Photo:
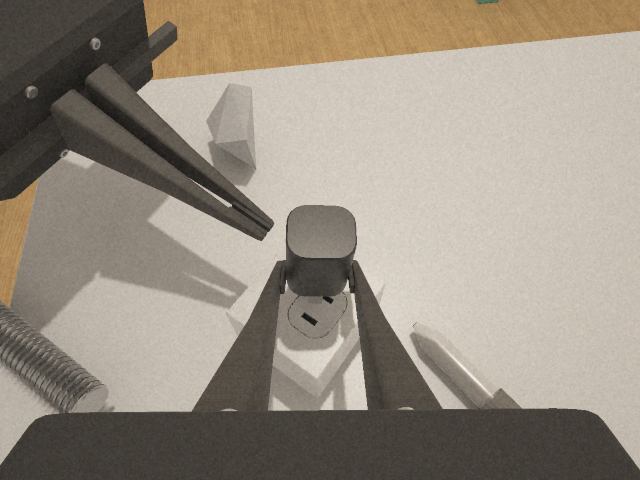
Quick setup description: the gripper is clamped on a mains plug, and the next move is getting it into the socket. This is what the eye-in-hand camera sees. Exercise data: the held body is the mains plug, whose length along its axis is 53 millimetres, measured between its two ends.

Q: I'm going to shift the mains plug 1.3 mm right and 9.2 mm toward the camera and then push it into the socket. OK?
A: No. Tilt the mains plug's rear end 3° left, pivoting on its tip. Roll it 36° clockwise, as seen from its rear end. Then make that move, and slide it straight in.
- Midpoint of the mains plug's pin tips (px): (314, 289)
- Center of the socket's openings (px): (317, 308)
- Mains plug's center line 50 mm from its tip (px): (321, 234)
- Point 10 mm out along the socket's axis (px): (317, 299)
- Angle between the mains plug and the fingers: 55°
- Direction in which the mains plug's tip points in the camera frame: [-0.06, 0.49, 0.87]
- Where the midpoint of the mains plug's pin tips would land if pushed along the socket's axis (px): (314, 289)
